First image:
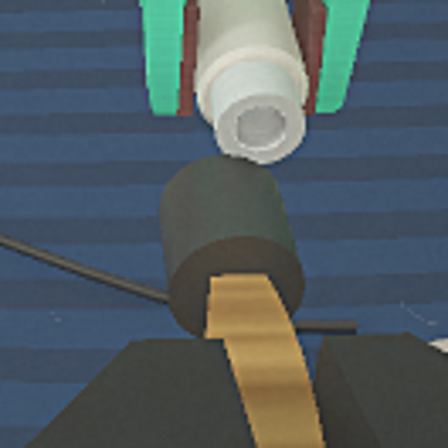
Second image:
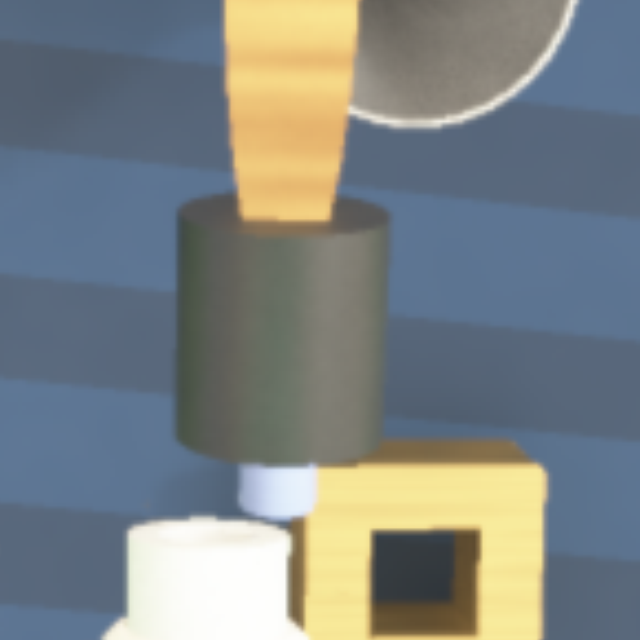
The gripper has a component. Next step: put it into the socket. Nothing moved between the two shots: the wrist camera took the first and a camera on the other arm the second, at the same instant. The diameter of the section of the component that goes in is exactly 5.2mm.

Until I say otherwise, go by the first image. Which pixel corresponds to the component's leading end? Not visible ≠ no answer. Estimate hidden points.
x=215, y=183
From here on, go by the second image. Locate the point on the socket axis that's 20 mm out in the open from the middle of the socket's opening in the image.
x=213, y=227
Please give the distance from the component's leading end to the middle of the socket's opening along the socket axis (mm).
0.6 mm
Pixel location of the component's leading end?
x=276, y=505
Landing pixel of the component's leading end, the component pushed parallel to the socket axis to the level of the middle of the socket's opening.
x=276, y=513
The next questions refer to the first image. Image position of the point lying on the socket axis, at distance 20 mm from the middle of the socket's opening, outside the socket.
x=286, y=256
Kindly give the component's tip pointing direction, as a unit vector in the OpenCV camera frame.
[0.02, -0.46, 0.89]
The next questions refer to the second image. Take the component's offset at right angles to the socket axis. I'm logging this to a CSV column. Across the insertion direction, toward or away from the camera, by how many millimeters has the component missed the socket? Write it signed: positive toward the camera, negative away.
-7.7
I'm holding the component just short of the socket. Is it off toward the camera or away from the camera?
It's off away from the camera.
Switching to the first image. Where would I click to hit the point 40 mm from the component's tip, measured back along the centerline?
x=262, y=427
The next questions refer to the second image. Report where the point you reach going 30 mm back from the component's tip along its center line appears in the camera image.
x=288, y=72
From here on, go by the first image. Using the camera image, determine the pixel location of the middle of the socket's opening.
x=260, y=129
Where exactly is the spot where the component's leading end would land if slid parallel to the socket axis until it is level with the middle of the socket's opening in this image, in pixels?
x=214, y=180
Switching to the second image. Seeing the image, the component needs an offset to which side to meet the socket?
The left
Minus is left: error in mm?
4.5 mm
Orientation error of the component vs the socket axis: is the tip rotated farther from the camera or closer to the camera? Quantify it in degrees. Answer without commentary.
farther, 9 deg
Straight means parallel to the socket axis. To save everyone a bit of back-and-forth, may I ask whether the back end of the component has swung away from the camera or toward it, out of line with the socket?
Toward
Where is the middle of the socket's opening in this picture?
x=208, y=534
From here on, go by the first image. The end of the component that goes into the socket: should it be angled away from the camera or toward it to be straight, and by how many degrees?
Toward the camera, 9°
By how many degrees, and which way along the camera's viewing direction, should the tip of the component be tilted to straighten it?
9° toward the camera
